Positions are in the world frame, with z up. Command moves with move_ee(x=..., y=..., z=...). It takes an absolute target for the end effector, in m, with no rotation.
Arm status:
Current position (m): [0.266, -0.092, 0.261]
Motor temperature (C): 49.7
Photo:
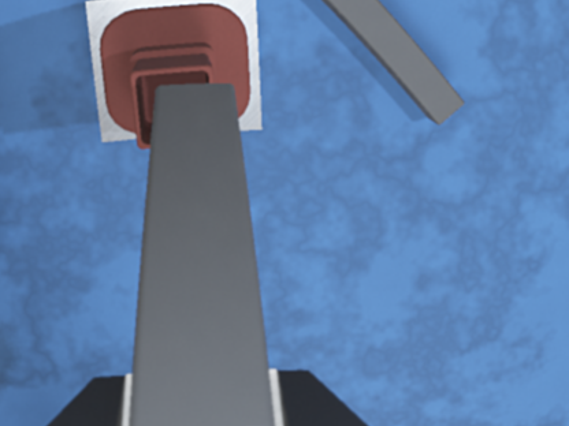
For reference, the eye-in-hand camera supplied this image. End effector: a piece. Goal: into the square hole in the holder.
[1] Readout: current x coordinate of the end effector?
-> 0.266
